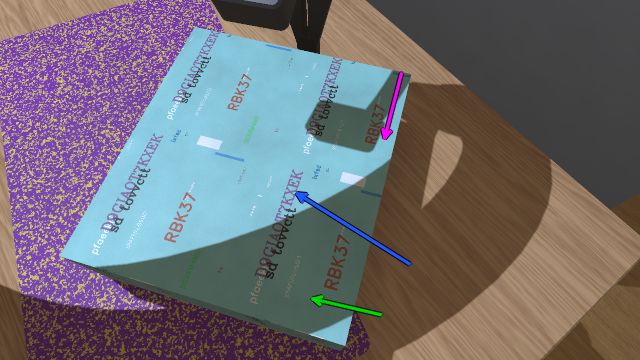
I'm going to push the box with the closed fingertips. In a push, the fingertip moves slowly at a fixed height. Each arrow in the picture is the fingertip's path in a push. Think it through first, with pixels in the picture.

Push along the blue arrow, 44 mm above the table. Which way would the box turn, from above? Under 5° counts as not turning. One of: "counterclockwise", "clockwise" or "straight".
Center of mass: (261, 175)
Path: (409, 263) to (297, 193)
The line of the push goes through the center of mass.
That leaves almost no lever to turn it.
Answer: straight
